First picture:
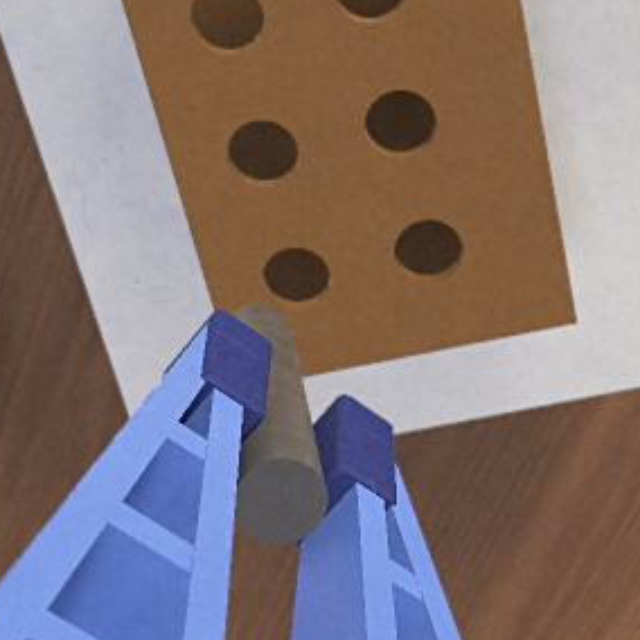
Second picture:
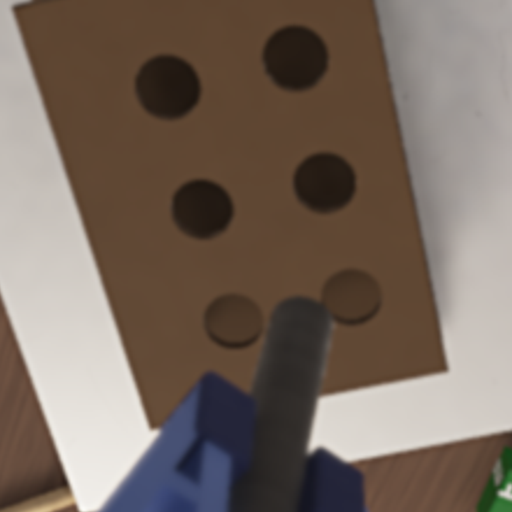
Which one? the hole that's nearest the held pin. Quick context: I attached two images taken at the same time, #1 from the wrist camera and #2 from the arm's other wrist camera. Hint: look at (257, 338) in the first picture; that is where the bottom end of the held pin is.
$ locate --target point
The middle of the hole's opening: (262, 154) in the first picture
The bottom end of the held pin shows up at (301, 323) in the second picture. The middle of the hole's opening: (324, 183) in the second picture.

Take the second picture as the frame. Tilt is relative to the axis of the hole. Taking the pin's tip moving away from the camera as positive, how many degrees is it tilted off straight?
-9°
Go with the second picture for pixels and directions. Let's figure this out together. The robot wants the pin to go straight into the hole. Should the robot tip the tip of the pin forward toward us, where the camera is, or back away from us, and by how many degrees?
Back away from us, 9 degrees.
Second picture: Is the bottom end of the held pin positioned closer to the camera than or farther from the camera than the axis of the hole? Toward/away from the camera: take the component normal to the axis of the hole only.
Closer
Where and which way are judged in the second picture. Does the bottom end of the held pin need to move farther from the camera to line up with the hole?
Yes
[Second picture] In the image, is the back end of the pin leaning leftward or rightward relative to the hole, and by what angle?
Leftward, 6°
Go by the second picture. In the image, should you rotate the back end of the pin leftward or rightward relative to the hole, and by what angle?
Rightward, 6°
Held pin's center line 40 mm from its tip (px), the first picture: (277, 477)
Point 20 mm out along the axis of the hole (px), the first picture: (254, 202)
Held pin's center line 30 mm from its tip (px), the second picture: (266, 469)
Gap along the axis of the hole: 60.5 mm
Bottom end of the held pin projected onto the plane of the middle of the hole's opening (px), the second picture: (308, 178)
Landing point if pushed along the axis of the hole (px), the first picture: (280, 159)
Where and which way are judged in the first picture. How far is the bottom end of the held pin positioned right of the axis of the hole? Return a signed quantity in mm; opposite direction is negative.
+2.8
